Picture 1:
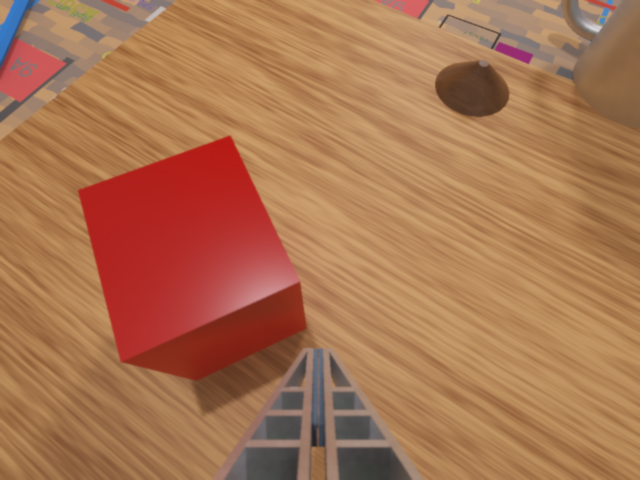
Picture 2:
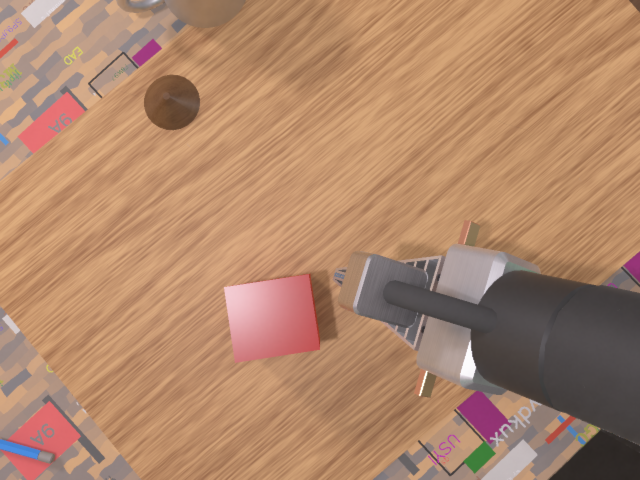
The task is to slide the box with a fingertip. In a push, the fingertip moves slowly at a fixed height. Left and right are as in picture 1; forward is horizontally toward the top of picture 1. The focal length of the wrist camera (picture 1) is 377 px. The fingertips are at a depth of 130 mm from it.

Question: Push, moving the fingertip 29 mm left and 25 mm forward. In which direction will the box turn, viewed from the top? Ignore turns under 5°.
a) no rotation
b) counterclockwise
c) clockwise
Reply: a

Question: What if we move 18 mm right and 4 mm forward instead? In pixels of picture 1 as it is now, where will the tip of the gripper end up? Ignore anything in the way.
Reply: (369, 344)

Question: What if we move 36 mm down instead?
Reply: (318, 367)

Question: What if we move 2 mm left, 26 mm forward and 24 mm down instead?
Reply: (313, 302)

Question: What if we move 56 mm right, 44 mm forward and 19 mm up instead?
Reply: (477, 218)
